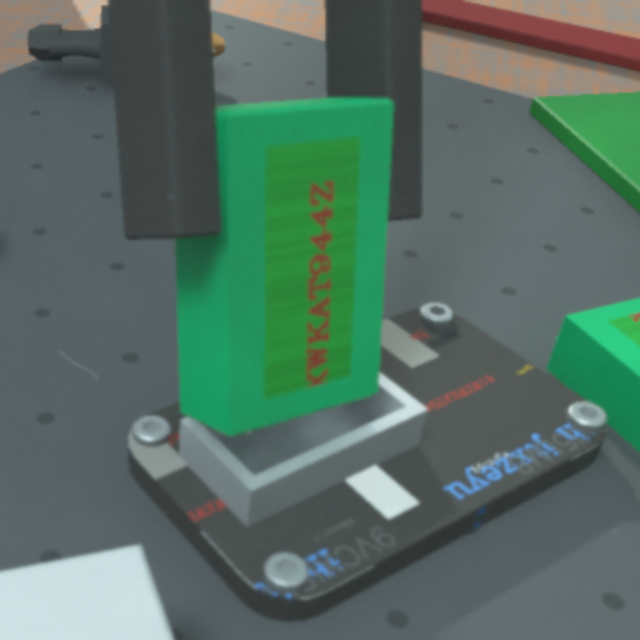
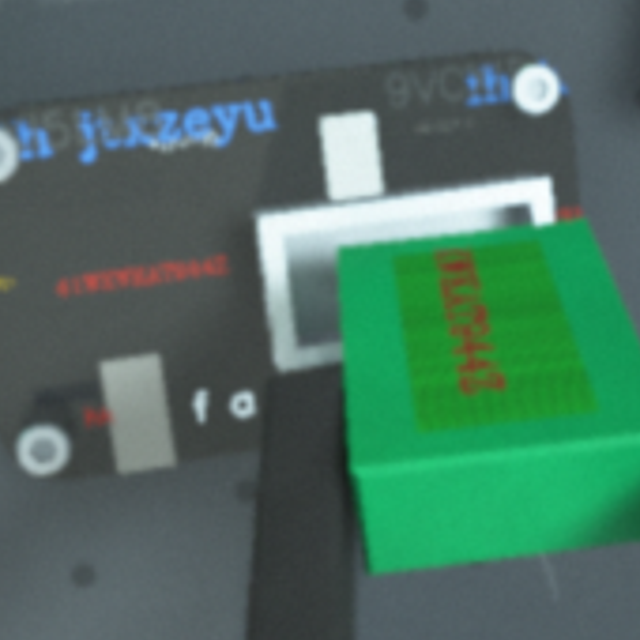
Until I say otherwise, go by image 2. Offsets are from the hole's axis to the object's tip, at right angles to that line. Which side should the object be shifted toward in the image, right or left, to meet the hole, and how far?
Left, 5.6 mm
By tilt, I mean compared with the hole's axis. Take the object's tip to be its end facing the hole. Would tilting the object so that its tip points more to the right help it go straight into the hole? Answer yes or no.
no
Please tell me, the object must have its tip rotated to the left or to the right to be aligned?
To the left.
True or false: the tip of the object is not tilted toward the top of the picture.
False
